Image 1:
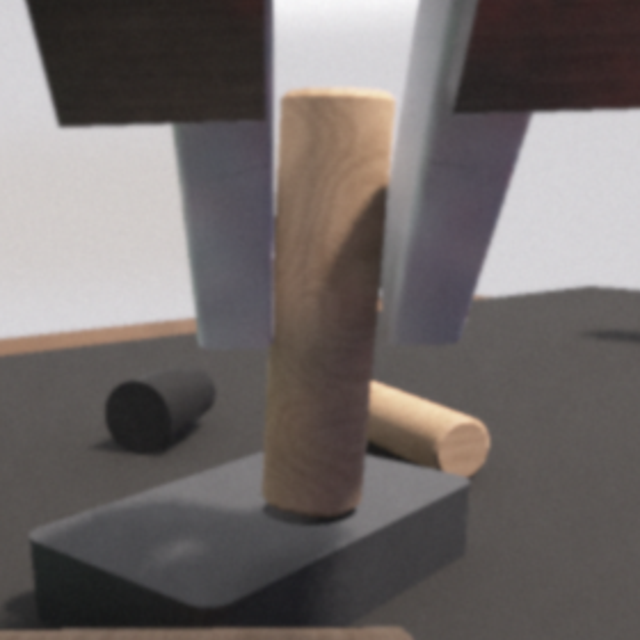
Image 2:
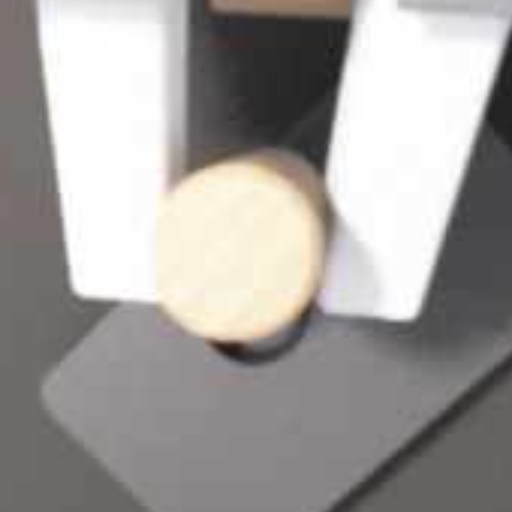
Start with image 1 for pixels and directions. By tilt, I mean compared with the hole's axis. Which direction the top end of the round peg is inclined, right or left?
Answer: It is inclined to the right.

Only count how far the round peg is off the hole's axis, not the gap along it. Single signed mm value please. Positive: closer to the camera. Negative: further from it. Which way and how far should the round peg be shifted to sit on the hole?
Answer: -16.6

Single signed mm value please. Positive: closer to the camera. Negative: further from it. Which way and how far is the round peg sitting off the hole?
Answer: 16.6

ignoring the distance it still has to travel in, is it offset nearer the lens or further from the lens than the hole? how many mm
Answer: nearer the lens, 16.6 mm
